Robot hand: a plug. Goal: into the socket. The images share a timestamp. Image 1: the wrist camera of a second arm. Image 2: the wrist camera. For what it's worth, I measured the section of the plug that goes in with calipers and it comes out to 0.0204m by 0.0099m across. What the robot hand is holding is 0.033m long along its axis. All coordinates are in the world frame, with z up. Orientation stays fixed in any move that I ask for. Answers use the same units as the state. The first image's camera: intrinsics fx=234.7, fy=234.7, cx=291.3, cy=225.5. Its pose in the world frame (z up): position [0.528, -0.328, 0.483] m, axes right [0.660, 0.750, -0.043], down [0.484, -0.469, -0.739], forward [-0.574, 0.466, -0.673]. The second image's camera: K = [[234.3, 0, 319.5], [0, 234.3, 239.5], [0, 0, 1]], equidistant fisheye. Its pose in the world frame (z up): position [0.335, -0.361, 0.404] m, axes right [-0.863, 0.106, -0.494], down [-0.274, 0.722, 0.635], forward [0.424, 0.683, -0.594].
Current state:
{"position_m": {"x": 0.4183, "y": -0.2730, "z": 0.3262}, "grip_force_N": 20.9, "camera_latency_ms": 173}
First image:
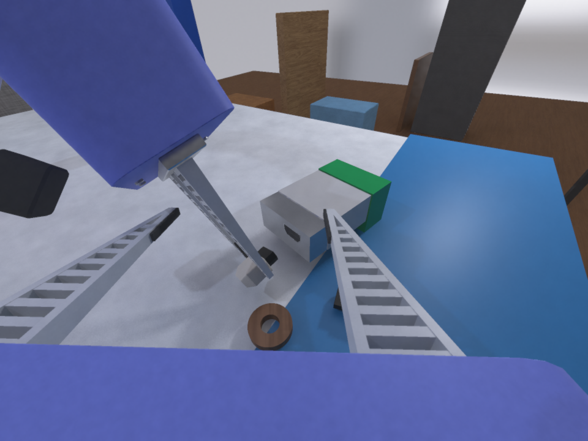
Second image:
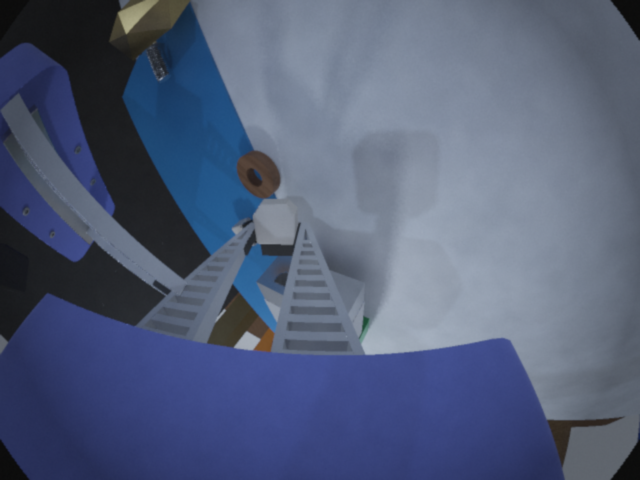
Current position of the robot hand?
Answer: {"x": 0.4183, "y": -0.2730, "z": 0.3262}
